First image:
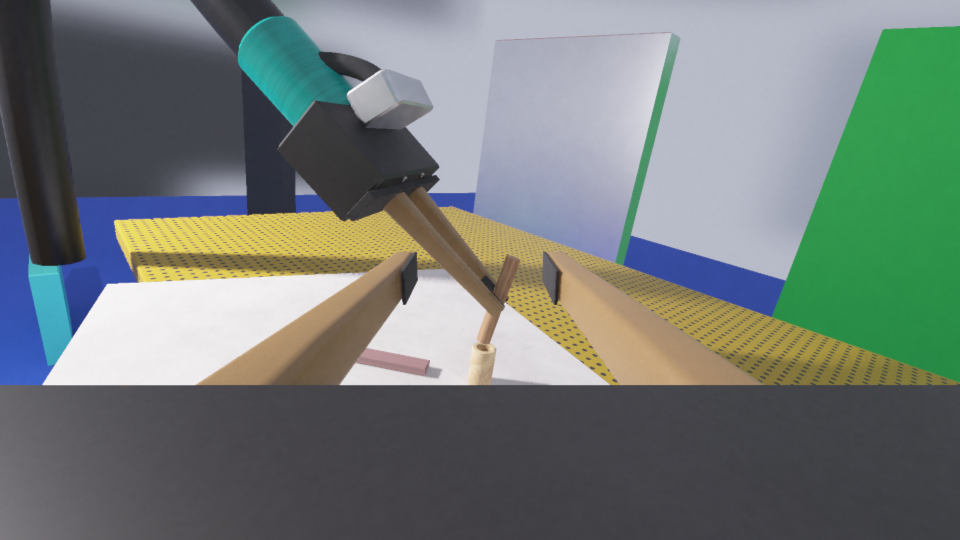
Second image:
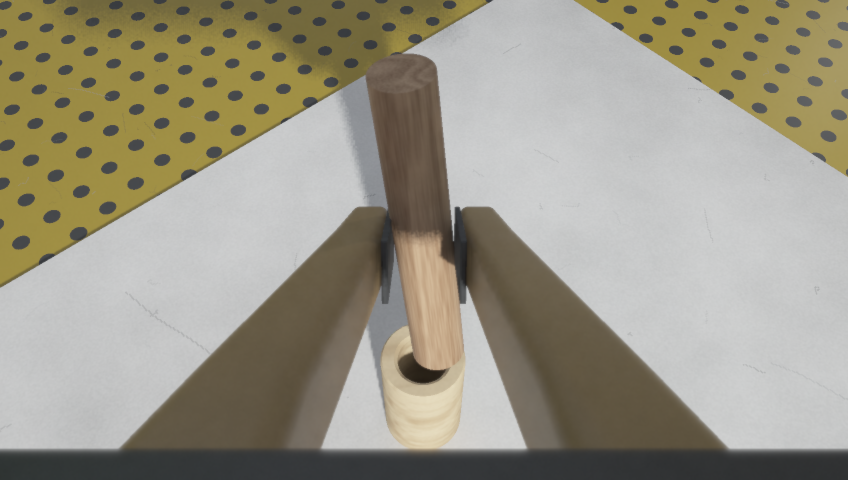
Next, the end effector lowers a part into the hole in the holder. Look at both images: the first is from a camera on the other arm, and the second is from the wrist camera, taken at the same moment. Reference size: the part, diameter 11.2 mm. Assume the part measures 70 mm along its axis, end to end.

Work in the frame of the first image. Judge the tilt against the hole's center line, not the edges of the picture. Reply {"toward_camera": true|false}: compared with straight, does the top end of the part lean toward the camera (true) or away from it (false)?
{"toward_camera": false}
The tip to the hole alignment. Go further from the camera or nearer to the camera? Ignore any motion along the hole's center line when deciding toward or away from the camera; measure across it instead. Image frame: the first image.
further
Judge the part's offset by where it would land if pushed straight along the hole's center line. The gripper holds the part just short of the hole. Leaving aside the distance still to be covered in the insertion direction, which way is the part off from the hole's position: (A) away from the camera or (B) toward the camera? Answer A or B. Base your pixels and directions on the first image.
B
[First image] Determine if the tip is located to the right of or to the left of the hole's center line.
left
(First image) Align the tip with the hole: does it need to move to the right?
yes
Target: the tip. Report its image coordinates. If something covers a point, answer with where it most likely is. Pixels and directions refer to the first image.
(483, 340)
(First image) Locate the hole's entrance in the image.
(484, 347)
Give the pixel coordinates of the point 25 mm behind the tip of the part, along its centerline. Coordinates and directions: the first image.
(493, 311)
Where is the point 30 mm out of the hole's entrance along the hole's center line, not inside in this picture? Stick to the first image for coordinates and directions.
(489, 312)
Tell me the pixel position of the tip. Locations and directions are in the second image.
(438, 348)
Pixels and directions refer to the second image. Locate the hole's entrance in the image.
(422, 358)
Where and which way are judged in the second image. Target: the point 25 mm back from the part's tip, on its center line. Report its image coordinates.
(427, 270)
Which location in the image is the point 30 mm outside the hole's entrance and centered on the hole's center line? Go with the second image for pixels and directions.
(422, 287)
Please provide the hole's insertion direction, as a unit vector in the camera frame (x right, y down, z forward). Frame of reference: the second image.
[0.00, 0.58, 0.81]
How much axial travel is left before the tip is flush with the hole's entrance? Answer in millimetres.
7.3 mm
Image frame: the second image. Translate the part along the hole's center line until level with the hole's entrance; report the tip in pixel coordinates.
(437, 364)
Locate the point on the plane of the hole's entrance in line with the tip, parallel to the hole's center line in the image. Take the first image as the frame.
(481, 348)
